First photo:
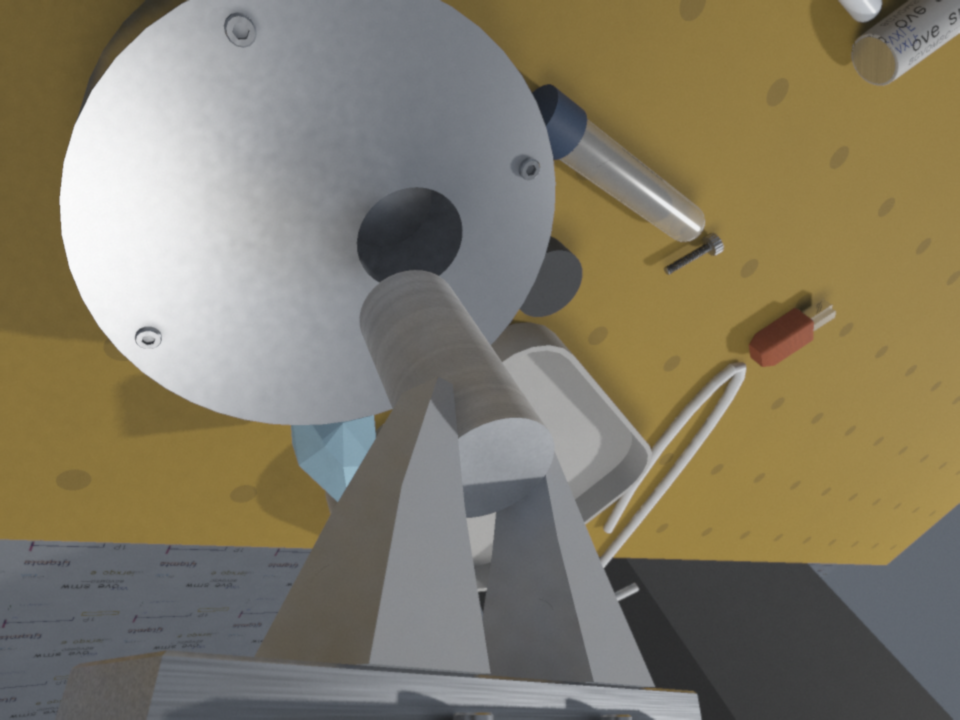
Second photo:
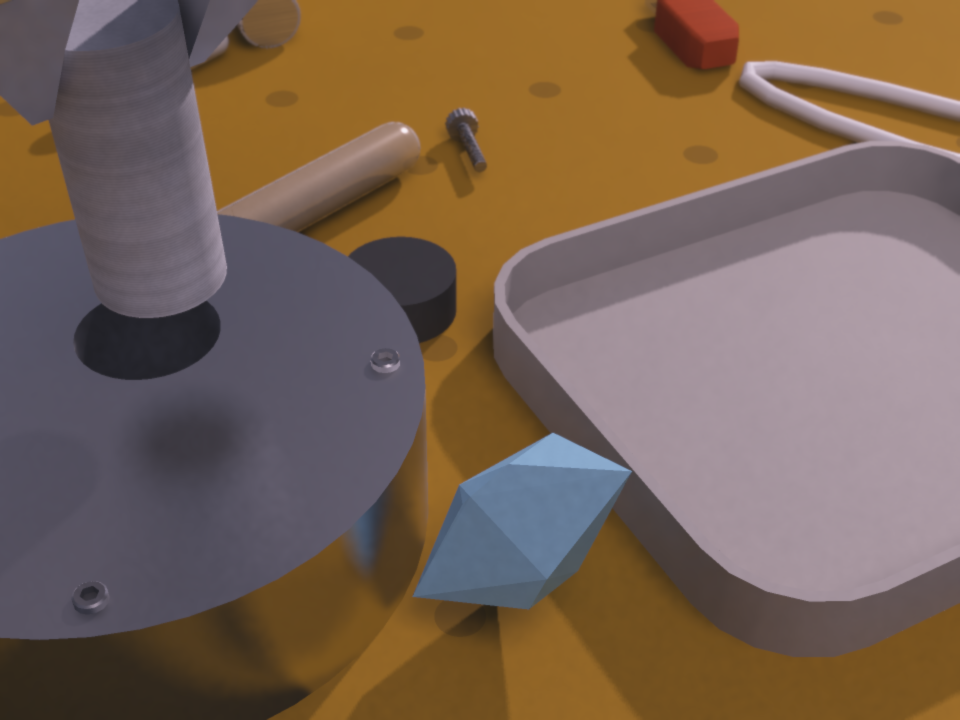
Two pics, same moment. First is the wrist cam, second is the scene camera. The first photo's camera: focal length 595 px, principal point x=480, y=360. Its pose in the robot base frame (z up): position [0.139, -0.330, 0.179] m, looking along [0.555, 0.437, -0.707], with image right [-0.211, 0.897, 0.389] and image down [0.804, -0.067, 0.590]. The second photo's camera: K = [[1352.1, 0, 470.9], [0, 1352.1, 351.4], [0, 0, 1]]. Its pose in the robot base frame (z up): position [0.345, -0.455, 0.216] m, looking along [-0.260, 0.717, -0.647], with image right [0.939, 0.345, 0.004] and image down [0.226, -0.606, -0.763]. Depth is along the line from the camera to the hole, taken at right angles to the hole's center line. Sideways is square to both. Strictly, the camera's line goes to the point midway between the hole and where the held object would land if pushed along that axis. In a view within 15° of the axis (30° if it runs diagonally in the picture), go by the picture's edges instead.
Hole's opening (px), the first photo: x=411, y=240
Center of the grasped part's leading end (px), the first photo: x=409, y=315
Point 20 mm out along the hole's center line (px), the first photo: x=435, y=276
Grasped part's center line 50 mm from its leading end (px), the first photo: x=481, y=450
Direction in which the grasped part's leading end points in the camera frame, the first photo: [-0.37, -0.57, 0.73]
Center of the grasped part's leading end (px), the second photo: x=160, y=275
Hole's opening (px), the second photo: x=147, y=332
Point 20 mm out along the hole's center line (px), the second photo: x=132, y=254
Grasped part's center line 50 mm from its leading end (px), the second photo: x=108, y=43
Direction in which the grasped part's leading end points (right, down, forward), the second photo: [0.03, 0.75, 0.66]
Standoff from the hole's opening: 21.8 mm
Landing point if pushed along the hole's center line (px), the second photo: x=176, y=360
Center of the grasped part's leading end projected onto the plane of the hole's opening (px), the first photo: x=385, y=273

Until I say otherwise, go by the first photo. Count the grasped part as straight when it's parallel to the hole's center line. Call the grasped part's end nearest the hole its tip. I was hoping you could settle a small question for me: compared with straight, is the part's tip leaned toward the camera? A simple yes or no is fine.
No

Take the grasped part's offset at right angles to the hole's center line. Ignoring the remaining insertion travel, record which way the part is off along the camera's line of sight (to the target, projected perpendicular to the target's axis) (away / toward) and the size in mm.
Away, 4.7 mm

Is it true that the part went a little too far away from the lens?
Yes

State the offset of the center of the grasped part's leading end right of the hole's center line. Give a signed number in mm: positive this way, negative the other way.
-10.9

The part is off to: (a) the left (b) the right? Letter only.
a

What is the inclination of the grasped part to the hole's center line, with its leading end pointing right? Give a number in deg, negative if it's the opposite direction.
1
